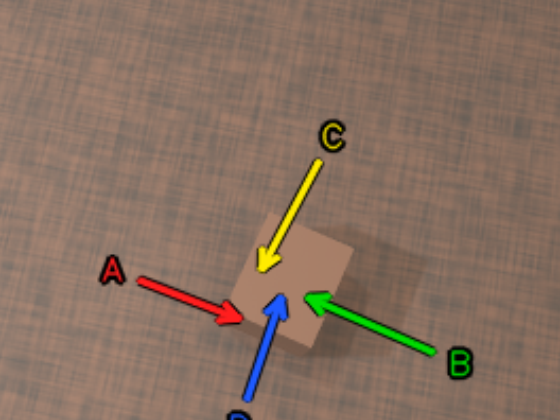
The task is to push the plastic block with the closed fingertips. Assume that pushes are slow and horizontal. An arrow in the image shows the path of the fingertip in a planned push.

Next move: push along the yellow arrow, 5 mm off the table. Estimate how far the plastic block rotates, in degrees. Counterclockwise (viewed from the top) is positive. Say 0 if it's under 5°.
39
